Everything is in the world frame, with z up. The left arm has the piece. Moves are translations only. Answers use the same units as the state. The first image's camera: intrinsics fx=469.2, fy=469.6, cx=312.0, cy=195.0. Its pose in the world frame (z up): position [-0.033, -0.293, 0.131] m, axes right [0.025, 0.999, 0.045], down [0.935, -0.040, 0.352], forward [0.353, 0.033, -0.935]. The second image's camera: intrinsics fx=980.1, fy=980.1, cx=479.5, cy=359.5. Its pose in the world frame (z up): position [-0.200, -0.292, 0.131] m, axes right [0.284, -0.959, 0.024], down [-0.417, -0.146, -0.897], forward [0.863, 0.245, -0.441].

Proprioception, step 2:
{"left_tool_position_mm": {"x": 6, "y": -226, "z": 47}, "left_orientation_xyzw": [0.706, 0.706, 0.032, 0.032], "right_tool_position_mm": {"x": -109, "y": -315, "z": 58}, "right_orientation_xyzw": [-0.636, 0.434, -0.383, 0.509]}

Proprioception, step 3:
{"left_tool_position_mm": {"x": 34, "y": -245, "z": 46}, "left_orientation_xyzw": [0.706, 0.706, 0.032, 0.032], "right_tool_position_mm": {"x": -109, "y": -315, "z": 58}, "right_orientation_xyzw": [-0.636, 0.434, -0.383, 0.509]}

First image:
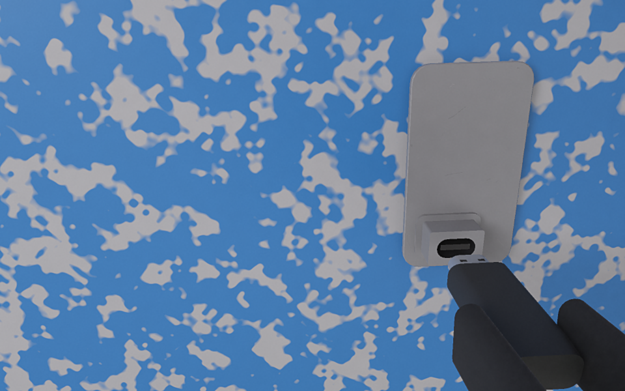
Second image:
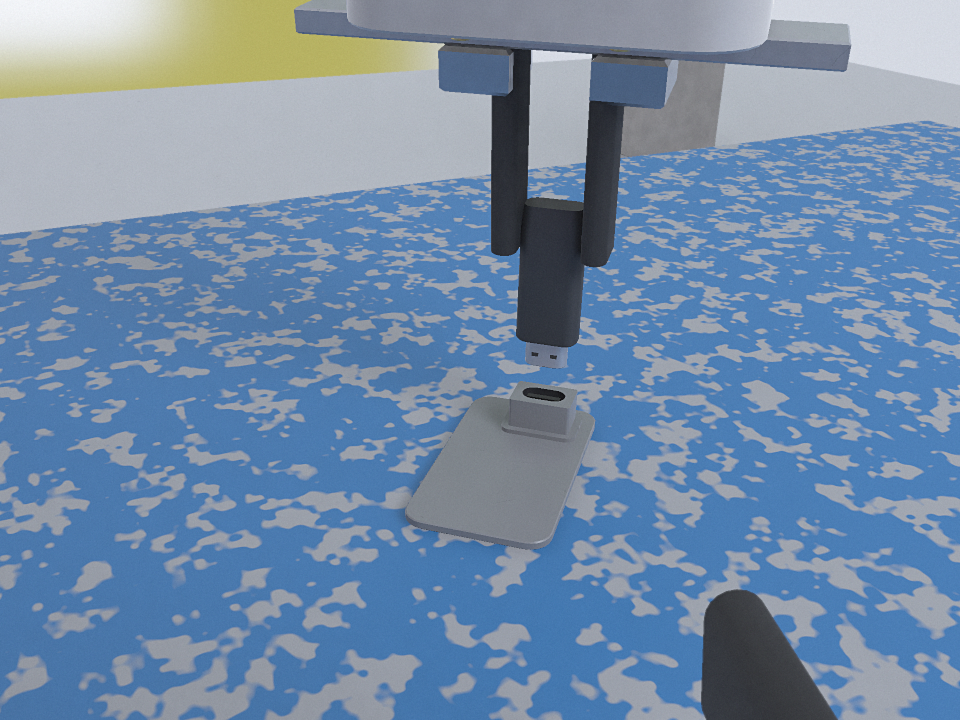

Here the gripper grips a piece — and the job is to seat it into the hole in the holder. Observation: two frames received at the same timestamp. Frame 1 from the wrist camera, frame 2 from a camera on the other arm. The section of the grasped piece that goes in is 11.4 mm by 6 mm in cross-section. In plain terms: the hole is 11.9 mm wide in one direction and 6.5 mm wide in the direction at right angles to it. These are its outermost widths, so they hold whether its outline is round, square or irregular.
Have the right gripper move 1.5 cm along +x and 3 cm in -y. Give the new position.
{"x": -94, "y": -345, "z": 58}
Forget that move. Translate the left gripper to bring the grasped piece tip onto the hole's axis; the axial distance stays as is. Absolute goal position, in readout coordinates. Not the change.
{"x": 34, "y": -245, "z": 46}
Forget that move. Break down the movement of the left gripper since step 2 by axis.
{"x": 28, "y": -19, "z": -1}
